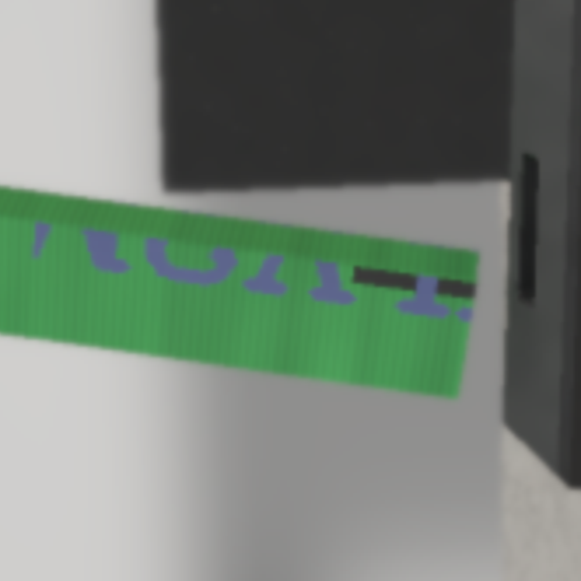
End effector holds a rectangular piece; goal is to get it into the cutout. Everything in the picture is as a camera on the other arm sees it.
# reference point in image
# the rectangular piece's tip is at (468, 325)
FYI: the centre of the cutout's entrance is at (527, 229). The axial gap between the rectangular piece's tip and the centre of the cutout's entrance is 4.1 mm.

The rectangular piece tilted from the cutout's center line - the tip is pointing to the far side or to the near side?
Near side
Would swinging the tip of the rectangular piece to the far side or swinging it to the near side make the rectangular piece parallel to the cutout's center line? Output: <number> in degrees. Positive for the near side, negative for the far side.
-9
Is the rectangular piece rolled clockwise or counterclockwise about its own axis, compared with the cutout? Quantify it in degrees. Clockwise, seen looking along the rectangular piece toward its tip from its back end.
Clockwise, 22°
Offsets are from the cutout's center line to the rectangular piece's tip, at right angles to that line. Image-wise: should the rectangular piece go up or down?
Up
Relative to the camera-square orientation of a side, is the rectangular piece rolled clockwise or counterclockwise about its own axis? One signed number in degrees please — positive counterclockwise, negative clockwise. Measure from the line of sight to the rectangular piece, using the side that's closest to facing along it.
-30
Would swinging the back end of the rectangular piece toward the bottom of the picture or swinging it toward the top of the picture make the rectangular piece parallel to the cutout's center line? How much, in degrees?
Down, 7°
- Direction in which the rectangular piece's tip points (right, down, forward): [0.99, 0.14, -0.05]
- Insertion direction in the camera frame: [0.99, 0.01, 0.11]
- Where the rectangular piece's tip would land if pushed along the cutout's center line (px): (525, 325)
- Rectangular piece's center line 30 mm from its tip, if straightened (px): (43, 323)
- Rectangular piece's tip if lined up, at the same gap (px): (470, 229)
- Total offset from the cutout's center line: 6.9 mm
